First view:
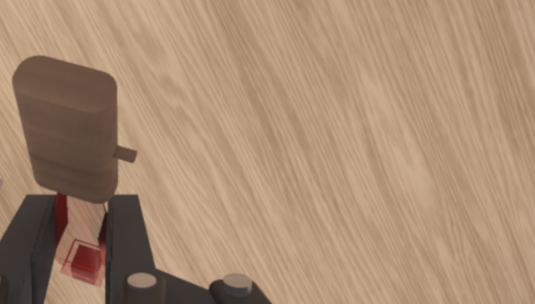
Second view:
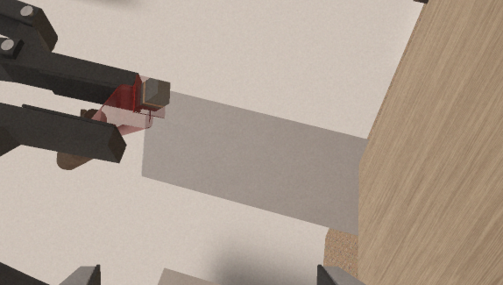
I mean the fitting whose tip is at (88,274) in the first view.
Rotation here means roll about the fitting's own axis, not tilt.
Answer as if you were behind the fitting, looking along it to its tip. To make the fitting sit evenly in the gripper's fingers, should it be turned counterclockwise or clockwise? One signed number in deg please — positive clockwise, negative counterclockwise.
-19
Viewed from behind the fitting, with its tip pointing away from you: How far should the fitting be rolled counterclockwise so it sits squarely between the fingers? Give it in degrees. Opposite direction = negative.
19
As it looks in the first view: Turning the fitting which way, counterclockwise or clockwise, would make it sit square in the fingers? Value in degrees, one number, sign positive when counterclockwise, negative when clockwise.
19
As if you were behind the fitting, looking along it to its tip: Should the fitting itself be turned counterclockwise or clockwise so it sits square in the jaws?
Counterclockwise
